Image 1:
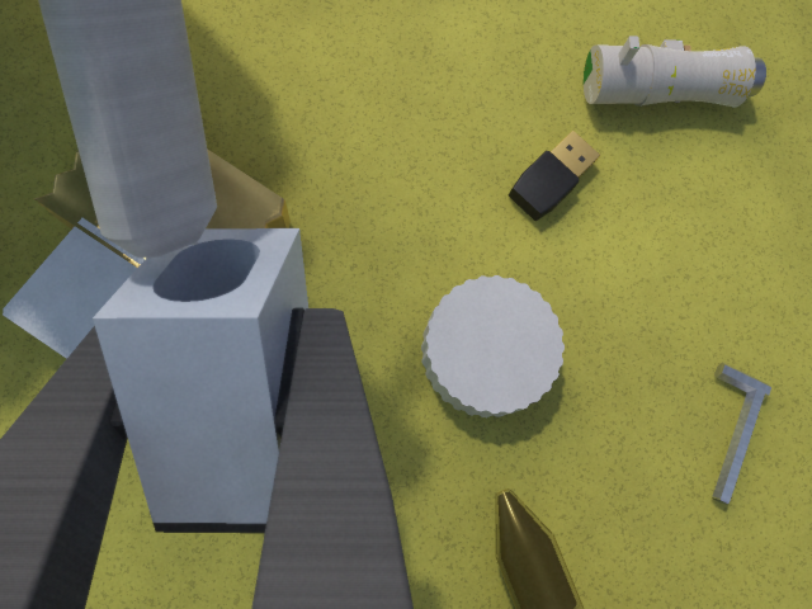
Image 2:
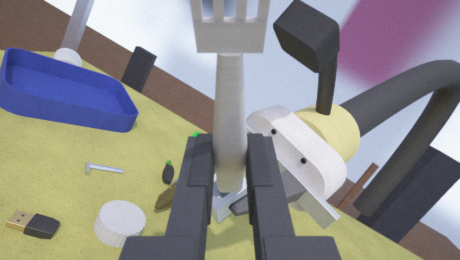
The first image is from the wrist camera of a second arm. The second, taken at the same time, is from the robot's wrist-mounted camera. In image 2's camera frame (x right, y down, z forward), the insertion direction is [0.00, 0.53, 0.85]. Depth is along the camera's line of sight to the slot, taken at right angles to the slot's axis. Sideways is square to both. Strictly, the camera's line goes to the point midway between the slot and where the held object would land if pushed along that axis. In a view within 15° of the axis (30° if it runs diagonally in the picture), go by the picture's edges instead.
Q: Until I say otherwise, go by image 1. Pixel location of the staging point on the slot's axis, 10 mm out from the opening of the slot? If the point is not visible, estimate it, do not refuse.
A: (196, 202)
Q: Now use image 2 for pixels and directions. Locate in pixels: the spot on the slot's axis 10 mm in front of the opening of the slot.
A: (224, 180)
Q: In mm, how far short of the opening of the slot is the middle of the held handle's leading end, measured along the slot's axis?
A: 4.1 mm
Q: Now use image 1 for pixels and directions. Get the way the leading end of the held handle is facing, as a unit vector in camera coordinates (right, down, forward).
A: [0.02, 0.88, 0.48]
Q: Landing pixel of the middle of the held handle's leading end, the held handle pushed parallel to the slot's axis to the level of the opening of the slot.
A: (172, 270)
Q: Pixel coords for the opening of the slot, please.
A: (209, 267)
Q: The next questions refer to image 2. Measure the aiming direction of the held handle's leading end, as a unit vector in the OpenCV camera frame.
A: [0.00, 0.53, 0.85]
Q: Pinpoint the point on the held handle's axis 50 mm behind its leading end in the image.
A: (230, 153)
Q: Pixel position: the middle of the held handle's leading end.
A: (230, 188)
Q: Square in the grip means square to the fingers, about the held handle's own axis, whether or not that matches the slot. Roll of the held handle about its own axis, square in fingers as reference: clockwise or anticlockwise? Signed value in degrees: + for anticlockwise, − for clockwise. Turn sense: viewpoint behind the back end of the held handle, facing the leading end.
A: 0
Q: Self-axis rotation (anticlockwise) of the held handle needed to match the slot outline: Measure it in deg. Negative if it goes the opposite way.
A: +38
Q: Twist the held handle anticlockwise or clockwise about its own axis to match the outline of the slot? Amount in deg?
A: Anticlockwise, 38 degrees
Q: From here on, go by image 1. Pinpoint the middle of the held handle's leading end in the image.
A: (167, 244)
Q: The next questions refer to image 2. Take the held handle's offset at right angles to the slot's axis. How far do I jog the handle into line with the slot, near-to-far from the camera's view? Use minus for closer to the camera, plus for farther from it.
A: +3.4 mm
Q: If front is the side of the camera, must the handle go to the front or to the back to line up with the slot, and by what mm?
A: To the back, 3.4 mm.
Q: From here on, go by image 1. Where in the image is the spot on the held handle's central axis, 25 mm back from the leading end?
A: (126, 58)
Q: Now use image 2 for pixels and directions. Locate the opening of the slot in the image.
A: (224, 185)
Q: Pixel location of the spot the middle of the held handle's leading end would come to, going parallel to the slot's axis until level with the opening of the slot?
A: (230, 190)
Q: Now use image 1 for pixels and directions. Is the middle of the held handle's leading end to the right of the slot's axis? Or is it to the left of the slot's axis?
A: Left
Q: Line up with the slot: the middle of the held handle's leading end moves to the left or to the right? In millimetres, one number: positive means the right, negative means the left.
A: +4.9
